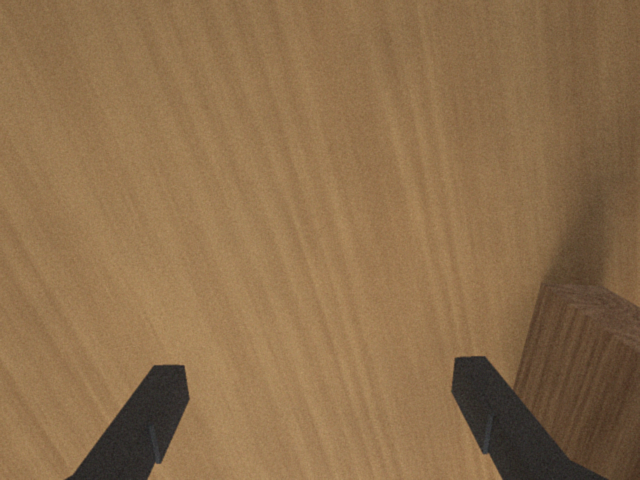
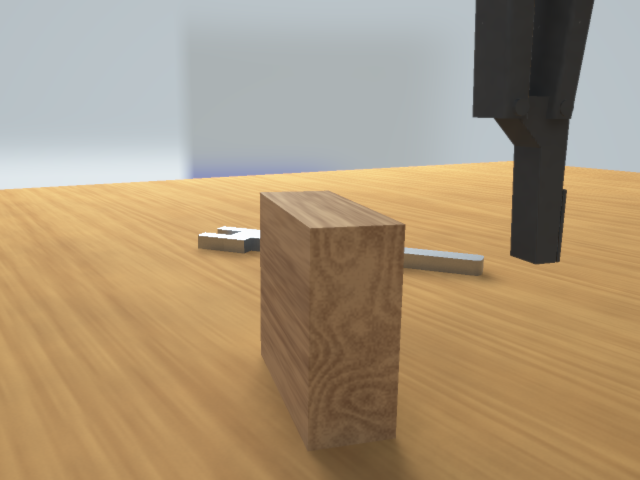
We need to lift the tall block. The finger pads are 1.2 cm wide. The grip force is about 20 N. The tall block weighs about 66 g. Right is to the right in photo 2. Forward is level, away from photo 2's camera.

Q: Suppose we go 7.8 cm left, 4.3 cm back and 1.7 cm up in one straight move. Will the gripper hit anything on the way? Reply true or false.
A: true
